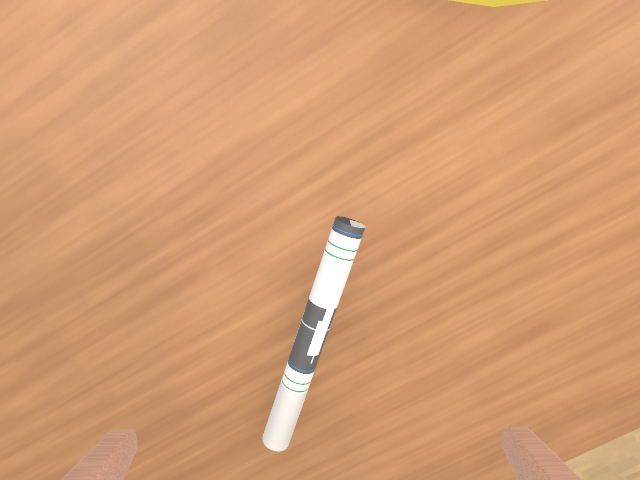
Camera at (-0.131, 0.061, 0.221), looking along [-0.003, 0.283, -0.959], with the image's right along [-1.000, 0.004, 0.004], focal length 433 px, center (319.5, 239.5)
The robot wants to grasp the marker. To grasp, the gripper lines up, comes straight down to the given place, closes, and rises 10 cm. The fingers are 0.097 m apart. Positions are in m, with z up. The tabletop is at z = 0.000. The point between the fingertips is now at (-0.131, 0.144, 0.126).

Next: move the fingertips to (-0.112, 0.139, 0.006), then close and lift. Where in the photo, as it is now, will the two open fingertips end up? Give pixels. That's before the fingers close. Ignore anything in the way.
(190, 266) and (374, 265)

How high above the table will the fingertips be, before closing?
0.006 m

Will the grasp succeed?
Yes.
